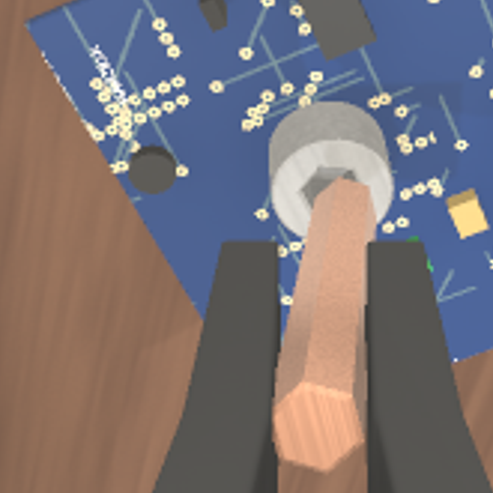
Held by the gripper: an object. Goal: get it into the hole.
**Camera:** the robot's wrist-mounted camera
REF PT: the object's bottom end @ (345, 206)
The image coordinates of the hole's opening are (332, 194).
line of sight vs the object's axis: 13°
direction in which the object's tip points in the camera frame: [0.05, -0.29, 0.96]
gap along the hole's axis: 10 mm
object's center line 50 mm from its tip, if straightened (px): (385, 460)
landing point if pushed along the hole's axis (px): (340, 168)
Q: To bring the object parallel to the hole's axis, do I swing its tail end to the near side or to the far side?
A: far side
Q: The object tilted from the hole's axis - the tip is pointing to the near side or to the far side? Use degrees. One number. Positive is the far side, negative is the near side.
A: 21
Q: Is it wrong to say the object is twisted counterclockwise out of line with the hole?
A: Yes
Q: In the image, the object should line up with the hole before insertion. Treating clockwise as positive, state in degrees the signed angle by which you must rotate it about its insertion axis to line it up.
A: -9°
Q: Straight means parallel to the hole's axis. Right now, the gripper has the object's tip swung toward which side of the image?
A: Right
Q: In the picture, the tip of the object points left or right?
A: right
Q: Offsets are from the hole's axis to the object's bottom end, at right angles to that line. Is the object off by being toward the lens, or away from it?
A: Toward the lens, 4 mm.
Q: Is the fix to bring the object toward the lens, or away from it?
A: Away from the lens, 4 mm.
